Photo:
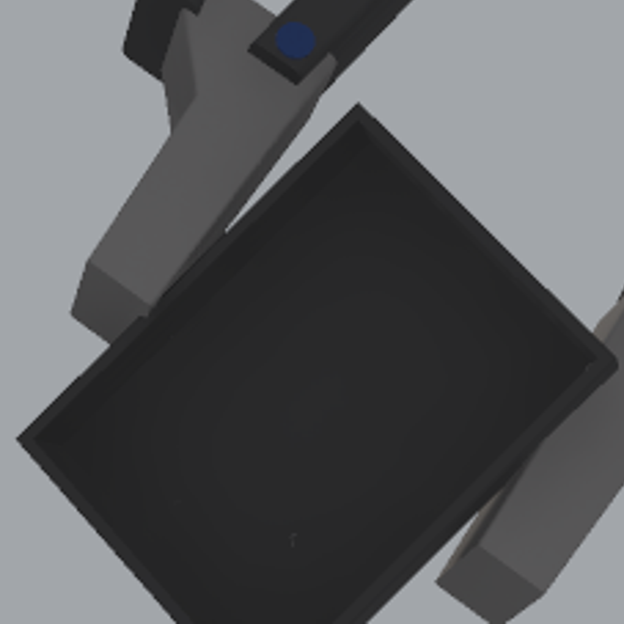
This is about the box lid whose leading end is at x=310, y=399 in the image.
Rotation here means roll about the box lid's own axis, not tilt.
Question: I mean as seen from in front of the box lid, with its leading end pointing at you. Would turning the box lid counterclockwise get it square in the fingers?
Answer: Yes
